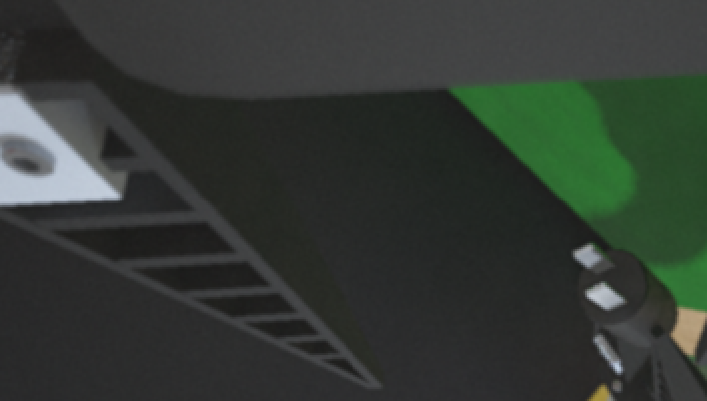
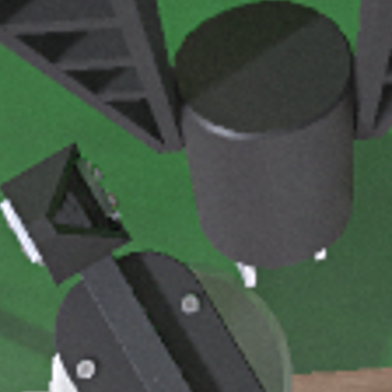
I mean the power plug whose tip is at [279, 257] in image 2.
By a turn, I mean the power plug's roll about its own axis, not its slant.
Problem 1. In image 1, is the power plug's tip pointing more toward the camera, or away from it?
Toward
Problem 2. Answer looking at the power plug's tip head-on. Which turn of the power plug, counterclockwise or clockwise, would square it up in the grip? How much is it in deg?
19° counterclockwise
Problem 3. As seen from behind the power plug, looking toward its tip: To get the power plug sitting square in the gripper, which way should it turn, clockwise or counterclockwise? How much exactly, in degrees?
19° clockwise
